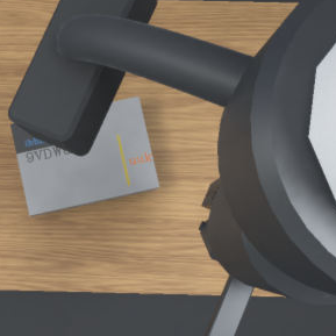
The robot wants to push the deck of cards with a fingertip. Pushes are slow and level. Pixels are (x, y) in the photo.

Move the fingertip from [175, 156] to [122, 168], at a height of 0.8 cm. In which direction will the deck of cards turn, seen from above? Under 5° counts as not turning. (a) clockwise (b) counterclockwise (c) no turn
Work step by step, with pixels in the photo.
In the photo, it goes mostly left.
The center of mass is at [84, 157].
The push's line passes below the center of mass.
Pushing left, below the center of mass, turns it clockwise.
Answer: a
